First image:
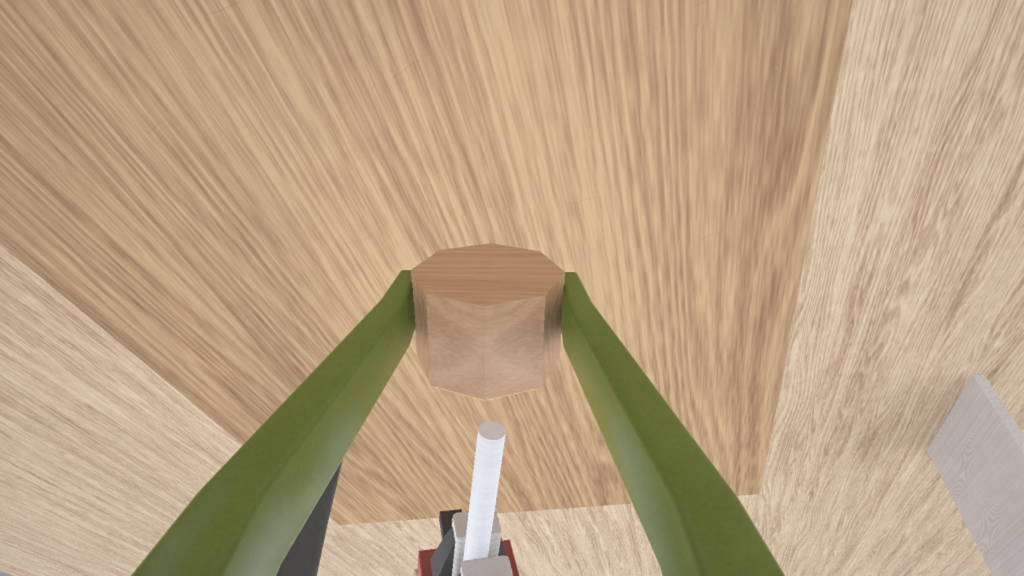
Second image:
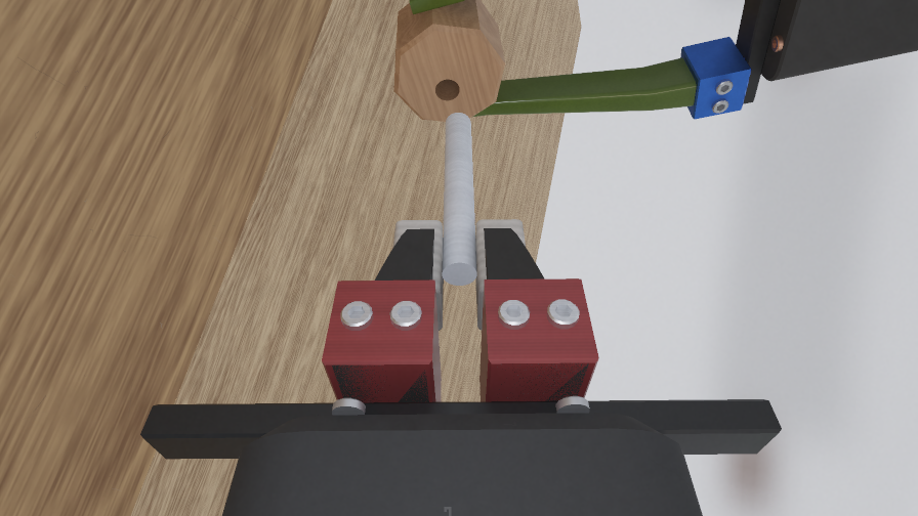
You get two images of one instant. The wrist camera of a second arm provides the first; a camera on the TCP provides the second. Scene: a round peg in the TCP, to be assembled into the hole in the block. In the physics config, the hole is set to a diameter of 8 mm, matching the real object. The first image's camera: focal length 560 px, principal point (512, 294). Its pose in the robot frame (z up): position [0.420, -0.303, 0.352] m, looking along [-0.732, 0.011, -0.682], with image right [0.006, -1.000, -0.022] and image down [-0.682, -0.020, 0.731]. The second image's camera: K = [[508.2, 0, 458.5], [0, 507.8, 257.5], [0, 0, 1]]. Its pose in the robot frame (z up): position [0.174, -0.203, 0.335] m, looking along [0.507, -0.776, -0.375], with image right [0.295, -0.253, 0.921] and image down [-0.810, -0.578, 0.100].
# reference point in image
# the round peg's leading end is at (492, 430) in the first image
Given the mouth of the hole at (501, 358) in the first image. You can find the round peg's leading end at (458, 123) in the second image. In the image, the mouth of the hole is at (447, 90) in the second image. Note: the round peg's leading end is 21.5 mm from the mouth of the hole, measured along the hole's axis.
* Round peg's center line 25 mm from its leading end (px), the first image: (483, 495)
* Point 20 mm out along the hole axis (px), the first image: (501, 419)
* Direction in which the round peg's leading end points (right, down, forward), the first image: [0.12, -0.88, -0.46]
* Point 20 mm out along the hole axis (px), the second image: (450, 129)
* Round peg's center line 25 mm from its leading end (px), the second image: (458, 176)
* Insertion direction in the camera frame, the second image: [-0.05, -0.79, 0.61]
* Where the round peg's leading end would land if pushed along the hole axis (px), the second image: (454, 81)
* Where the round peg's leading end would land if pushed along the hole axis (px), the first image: (491, 364)

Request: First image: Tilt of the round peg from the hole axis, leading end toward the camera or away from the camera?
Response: Toward

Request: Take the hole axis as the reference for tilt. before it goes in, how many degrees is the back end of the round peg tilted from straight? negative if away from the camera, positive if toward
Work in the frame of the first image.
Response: -2°

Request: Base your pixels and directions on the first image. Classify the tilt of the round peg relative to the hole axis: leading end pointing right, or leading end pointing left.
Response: Right

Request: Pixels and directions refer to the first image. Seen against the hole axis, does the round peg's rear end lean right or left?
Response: Left

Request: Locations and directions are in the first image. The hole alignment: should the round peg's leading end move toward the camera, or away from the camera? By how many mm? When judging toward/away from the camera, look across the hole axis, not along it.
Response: Away, 3 mm

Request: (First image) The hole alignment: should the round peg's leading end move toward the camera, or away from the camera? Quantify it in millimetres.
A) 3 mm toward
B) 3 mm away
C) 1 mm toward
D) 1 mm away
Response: B

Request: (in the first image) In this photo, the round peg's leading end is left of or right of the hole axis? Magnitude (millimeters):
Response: Left, 3 mm

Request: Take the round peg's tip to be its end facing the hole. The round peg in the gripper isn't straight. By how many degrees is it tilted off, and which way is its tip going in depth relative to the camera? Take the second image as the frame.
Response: 6°, tip away from the camera

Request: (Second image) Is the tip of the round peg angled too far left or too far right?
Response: Too far right
